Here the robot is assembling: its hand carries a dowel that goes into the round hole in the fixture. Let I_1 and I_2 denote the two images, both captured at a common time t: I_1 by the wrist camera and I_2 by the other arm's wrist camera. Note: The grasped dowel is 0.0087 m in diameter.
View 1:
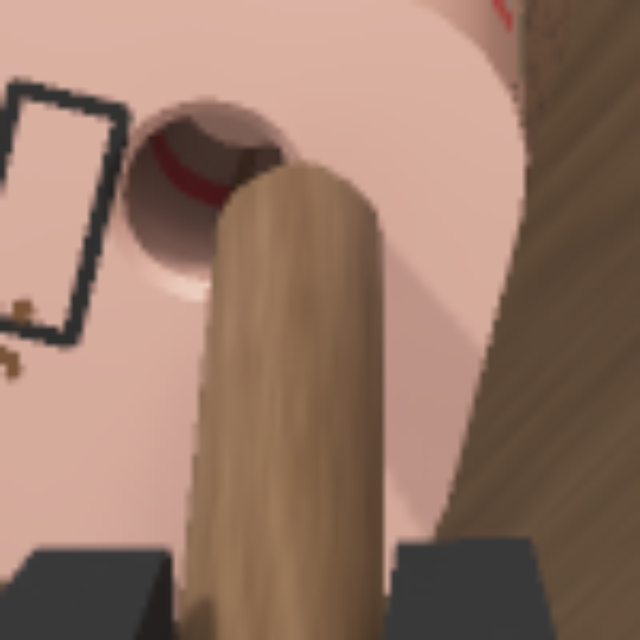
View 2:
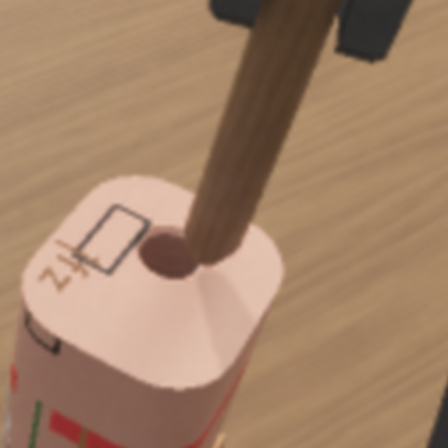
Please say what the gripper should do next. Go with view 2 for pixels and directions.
Tilt the dowel's rear end 10° away from the viewer, pivoting on its tip. Shift the dowel 5.0 mm to the left. Then guide it straight in.
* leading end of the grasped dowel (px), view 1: (301, 201)
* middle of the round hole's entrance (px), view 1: (208, 201)
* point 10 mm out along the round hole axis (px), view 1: (192, 252)
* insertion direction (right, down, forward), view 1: [-0.01, -0.22, 0.97]
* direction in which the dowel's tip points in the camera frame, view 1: [-0.04, -0.38, 0.92]
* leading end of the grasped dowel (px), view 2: (206, 253)
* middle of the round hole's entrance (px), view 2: (170, 252)
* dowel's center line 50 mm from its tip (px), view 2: (299, 4)
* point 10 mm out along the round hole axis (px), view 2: (184, 203)
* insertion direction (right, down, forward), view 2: [-0.13, 0.64, 0.76]
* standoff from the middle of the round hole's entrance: 1.5 mm
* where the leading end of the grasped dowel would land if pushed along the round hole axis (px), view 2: (203, 260)
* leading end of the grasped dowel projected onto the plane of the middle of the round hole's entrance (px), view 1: (302, 194)
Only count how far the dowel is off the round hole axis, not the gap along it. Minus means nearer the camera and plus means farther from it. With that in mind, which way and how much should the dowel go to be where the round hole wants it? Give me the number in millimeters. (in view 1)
+1.6 mm
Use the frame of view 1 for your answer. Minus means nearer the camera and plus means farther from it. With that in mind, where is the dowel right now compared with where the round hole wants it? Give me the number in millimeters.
-1.6 mm
